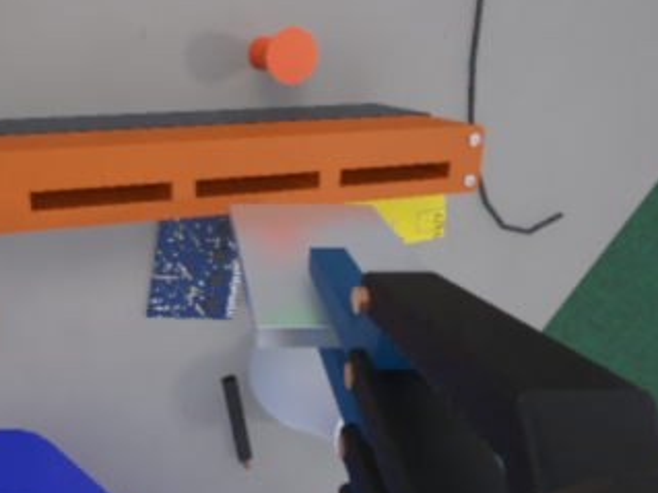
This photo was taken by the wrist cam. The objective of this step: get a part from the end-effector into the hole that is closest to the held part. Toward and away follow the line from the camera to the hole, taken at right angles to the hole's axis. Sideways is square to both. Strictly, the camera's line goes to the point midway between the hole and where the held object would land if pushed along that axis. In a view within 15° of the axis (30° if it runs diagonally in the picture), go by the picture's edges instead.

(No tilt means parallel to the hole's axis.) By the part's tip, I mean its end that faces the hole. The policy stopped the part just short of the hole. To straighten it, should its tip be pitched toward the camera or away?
Its tip should be pitched toward the camera.
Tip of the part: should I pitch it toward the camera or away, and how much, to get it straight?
Toward, 11°
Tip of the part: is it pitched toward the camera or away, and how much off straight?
Away, 11°
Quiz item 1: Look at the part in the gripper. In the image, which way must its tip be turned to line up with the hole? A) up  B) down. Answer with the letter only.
B
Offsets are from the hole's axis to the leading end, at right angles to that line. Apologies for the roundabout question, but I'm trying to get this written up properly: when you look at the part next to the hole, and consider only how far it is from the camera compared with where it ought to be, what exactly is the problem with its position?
It's too far from the camera
